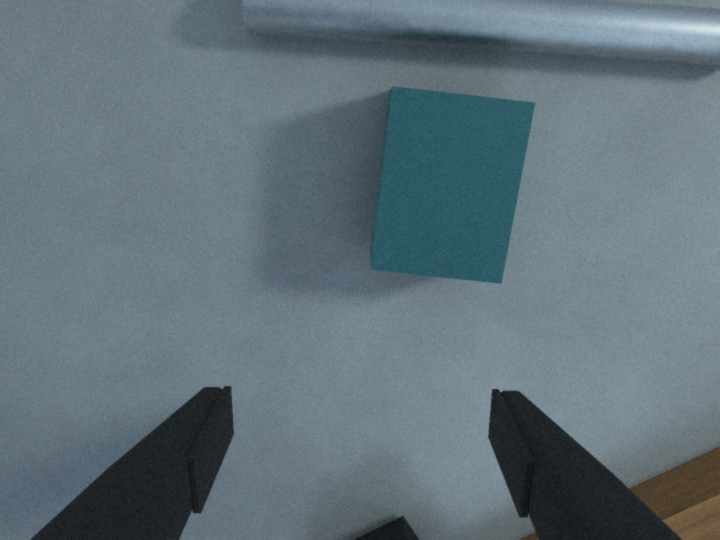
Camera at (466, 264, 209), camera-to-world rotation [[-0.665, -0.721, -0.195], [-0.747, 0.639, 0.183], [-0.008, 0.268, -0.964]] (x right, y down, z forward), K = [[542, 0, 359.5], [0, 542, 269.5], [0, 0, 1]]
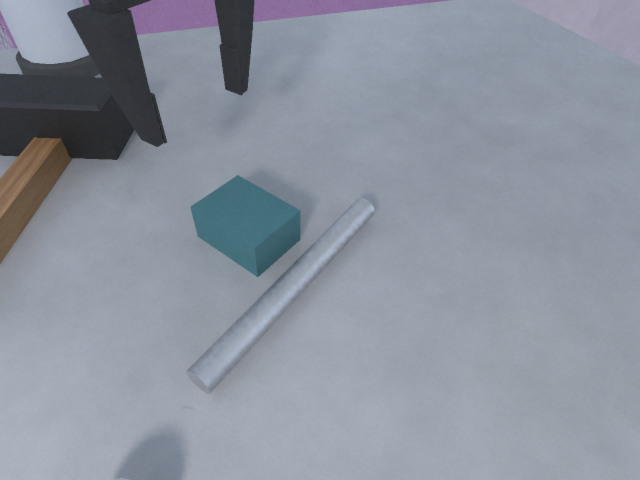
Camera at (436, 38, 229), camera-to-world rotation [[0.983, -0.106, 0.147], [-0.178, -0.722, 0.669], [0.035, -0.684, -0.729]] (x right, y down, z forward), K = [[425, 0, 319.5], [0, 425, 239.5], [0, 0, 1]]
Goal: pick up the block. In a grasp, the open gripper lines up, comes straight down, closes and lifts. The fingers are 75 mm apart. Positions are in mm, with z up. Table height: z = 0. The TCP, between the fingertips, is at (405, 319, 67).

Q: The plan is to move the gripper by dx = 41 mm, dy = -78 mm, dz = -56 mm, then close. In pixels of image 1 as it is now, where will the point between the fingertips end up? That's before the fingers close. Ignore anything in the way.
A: (450, 119)

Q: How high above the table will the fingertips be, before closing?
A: 12 mm

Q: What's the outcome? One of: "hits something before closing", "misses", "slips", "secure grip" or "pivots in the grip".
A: secure grip
